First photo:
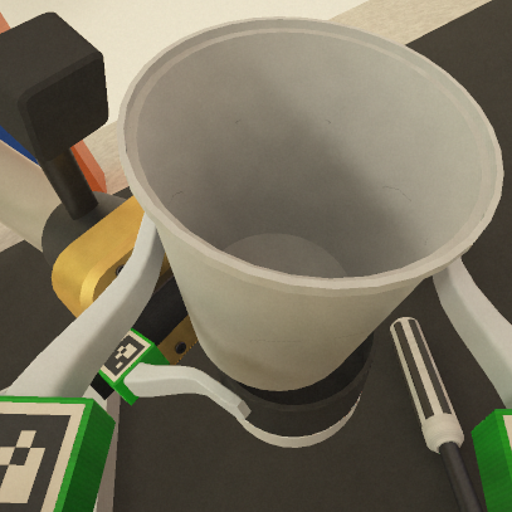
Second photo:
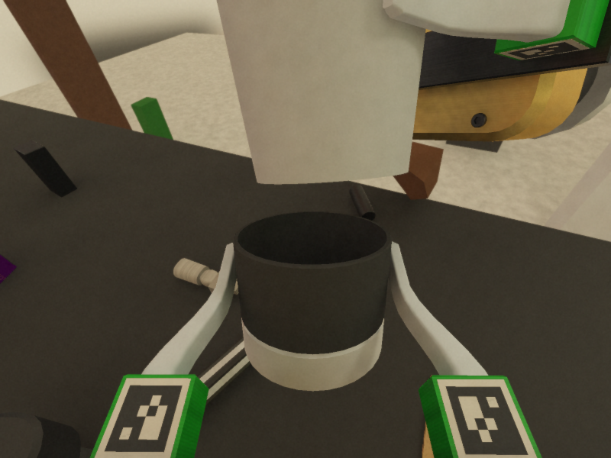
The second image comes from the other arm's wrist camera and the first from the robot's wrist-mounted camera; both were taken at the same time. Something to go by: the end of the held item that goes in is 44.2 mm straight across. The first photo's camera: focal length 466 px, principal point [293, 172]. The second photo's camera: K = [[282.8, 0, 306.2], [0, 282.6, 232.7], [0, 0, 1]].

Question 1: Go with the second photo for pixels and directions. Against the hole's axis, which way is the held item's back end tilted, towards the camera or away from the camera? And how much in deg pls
Away, 5°

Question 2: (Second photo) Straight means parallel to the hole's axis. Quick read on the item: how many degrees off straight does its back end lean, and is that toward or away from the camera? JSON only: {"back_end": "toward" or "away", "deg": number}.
{"back_end": "away", "deg": 5}

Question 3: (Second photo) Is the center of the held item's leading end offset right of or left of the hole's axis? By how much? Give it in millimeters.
Right, 5.8 mm

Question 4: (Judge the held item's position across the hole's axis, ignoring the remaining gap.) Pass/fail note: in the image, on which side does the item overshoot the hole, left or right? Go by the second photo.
Right

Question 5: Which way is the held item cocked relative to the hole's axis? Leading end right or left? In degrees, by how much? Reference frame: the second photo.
Right, 4°

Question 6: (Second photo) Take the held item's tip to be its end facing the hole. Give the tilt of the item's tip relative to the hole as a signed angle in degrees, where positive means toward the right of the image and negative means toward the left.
+4°
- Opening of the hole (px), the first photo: [293, 319]
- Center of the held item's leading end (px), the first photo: [277, 302]
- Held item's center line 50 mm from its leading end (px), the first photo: [303, 177]
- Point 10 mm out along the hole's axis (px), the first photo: [294, 303]
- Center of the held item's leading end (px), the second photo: [330, 175]
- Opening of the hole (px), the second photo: [311, 232]
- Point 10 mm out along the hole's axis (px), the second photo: [311, 202]
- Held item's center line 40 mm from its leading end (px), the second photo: [322, 23]
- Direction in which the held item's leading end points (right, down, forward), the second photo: [0.07, 0.96, 0.25]
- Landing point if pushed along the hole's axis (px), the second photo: [329, 233]
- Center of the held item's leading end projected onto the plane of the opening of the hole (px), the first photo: [278, 331]

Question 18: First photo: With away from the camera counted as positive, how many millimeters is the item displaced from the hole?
-3.8 mm

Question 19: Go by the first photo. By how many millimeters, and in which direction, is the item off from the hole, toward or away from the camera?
3.8 mm toward the camera
